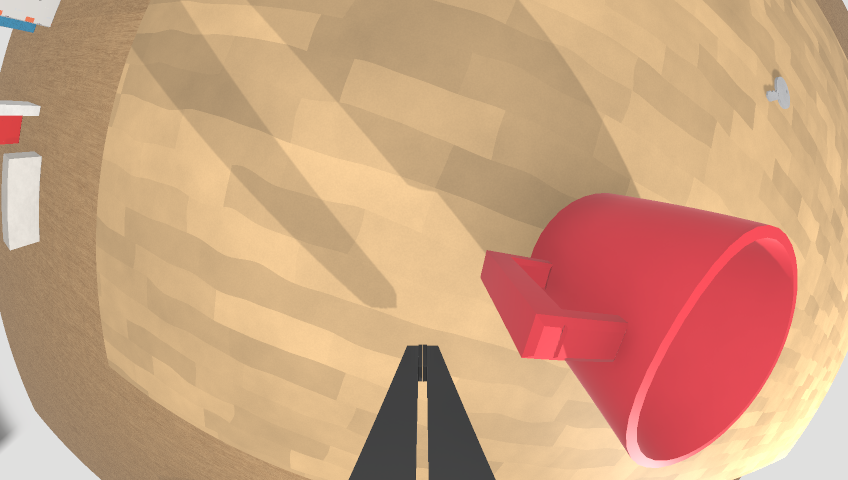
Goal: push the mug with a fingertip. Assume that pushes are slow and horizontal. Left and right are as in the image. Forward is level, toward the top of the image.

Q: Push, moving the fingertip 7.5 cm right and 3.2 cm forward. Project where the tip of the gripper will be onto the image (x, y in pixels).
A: (578, 286)

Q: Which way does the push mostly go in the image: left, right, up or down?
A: right

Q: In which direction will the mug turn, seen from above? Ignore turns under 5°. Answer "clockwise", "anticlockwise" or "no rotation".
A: no rotation

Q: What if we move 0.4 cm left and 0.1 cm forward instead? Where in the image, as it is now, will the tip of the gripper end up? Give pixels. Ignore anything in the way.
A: (415, 349)

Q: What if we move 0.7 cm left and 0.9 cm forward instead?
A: (408, 335)

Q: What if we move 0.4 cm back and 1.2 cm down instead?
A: (422, 345)
